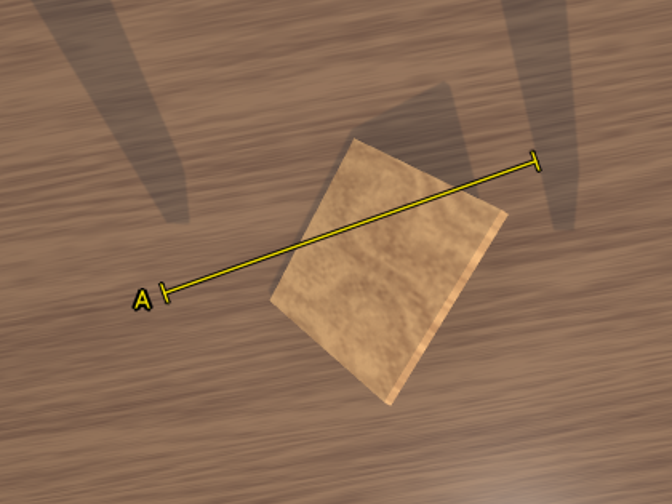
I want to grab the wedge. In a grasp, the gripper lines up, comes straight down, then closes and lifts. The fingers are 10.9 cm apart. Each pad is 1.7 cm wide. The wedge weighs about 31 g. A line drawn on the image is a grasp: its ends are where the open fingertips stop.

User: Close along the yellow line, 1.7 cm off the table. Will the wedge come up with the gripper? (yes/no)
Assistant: no
